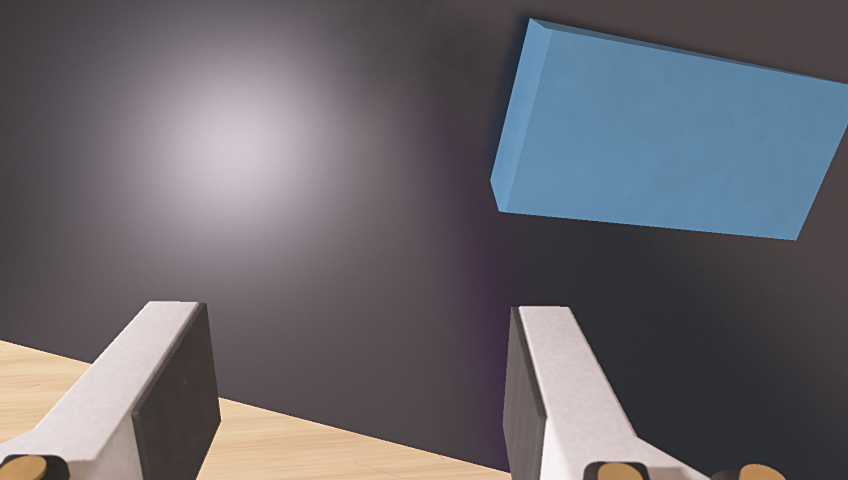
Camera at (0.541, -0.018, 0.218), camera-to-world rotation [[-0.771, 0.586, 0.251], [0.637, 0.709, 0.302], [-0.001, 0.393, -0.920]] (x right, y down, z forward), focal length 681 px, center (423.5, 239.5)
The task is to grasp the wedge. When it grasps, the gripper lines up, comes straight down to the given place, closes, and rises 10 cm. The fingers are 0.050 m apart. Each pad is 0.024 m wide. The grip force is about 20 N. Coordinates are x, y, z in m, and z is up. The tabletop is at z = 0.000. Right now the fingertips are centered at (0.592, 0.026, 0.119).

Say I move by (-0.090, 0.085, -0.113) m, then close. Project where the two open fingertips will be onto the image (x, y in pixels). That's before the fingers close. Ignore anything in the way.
(691, 191) and (843, 194)

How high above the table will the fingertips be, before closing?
0.006 m

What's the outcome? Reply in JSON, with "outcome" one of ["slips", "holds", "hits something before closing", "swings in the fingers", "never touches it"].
{"outcome": "hits something before closing"}
